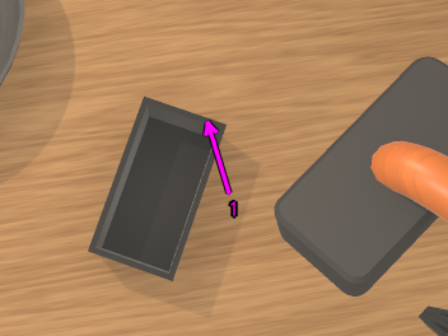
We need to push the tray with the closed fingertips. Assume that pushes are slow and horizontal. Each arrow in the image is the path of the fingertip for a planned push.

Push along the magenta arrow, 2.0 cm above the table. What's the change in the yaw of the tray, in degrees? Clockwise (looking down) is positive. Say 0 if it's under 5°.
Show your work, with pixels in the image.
The push goes from [228, 192] to [208, 123].
In the image, it goes mostly up.
The center of mass is at [158, 191].
The push's line passes right of the center of mass.
Pushing up, right of the center of mass, turns it counterclockwise.
Answer: -13
